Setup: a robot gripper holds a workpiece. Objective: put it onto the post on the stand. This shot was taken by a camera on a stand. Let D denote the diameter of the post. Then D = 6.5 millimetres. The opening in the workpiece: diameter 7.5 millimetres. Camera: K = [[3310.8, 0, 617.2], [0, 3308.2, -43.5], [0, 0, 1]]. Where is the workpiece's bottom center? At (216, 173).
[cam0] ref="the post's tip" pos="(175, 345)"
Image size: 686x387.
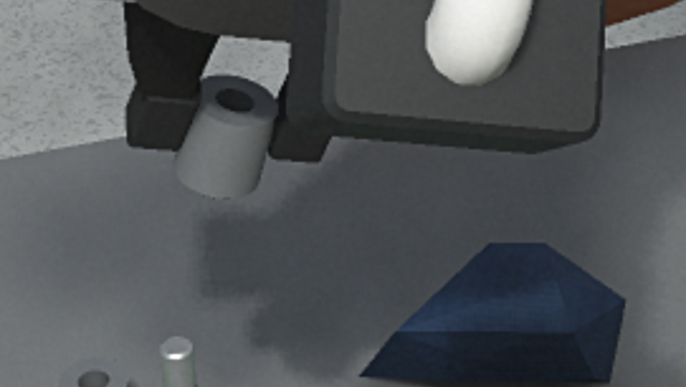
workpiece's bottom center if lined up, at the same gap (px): (160, 209)
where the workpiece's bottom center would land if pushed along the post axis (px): (228, 309)
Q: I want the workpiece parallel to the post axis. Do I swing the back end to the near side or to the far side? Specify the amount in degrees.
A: 1° to the near side
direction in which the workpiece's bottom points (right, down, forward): [-0.27, 0.83, 0.49]
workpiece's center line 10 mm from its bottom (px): (227, 131)
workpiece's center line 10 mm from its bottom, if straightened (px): (211, 131)
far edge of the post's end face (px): (174, 336)
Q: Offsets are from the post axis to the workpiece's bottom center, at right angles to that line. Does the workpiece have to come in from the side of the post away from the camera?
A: Yes
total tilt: 17°
